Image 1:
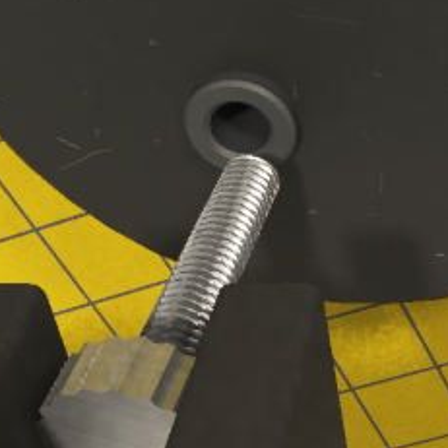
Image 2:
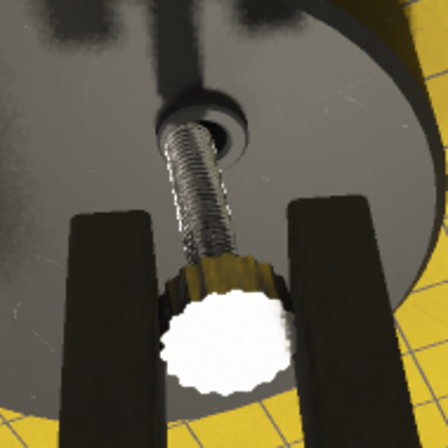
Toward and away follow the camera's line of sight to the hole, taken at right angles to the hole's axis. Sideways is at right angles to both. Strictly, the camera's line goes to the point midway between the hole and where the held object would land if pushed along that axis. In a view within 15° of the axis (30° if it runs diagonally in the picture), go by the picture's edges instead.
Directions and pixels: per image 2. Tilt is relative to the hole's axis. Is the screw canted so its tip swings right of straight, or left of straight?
Left
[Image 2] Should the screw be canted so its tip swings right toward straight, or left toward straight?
Right
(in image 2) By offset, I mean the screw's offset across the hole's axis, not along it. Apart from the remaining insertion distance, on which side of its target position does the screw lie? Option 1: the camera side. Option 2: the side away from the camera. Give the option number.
1
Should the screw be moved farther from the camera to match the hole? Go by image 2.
Yes
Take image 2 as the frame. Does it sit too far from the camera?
No.
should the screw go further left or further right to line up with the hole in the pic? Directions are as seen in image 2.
further right
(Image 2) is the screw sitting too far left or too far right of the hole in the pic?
too far left
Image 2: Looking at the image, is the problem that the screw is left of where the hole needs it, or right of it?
It's left of it.
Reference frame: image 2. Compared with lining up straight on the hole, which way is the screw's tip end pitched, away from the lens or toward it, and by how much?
Away from the lens, 5°
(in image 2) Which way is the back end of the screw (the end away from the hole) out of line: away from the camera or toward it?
Toward it
